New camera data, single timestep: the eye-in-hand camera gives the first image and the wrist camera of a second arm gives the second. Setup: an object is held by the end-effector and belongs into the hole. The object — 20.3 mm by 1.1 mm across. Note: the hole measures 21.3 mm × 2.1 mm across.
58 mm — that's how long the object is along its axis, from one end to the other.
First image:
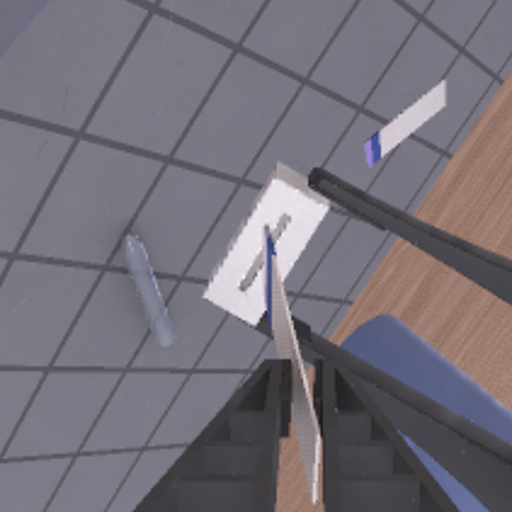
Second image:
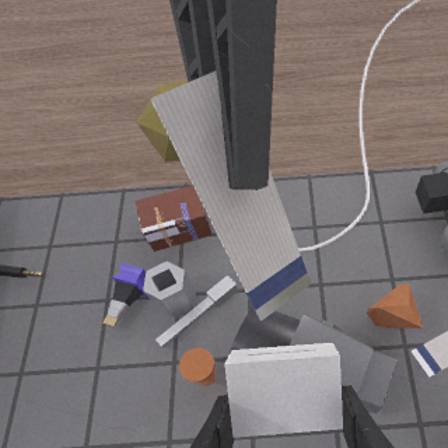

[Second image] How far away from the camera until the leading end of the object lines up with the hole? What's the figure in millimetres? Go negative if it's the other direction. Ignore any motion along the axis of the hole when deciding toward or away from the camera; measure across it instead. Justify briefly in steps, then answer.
The second image: tip at (286, 301), hole at (282, 351)
The first image: tip at (266, 261), hole at (264, 253)
Let g be the gap along the axis, d the offset away from the second image's camera, and s the offset to the right in the second image
s ≈ 2.3 mm
In the second image it looks 15.2 mm out along the axis: 0.97 g + 0.26 d = 15.2
In the first image it looks 0.7 mm across the axis (right is positive): -0.95 d + 0.32 s = 0.7
Solving: g = 15.7 mm, d = 0.0 mm
=> 0.0
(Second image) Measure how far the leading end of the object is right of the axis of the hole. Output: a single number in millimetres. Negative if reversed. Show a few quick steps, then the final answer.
Tip at (286, 301), hole at (282, 351)
Gap along the axis ≈ 15.7 mm
Pushed straight in, it lands at (289, 351)
Its miss has a component of 7.5 px right
Scale that way ≈ 3.2 px/mm
Offset = 7.5 / 3.2 = 2.3 mm
=> +2.3
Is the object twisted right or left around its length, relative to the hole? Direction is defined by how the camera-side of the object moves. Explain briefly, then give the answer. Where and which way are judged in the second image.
Across its tip, its midline runs from (260, 320) to (310, 283)
Matched to the hole, that would run from (254, 312) to (317, 289)
So it's rolled about 32° right
=> Right
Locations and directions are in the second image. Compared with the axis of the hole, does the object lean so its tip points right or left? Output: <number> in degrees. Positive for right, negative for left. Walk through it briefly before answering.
Tip at (286, 301)
50 mm back along its center line: (210, 123)
If it were straight, that would be at (272, 119)
The difference has a component of 56.9 px left
At about 4.02 px/mm, that's 56.9 / 4.02 = 14.2 mm
Its back end leans asin(14.2 / 50) = 16° that way, so its tip points right
=> +16
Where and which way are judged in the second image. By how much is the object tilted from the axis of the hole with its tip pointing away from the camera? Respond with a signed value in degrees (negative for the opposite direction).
+24
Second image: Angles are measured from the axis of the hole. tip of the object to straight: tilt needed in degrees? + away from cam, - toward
-24°
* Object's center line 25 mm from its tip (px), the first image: (285, 340)
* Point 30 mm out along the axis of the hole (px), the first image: (257, 287)
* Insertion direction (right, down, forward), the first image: [0.00, -0.37, 0.93]
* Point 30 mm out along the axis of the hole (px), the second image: (274, 253)
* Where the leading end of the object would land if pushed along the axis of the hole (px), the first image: (269, 244)
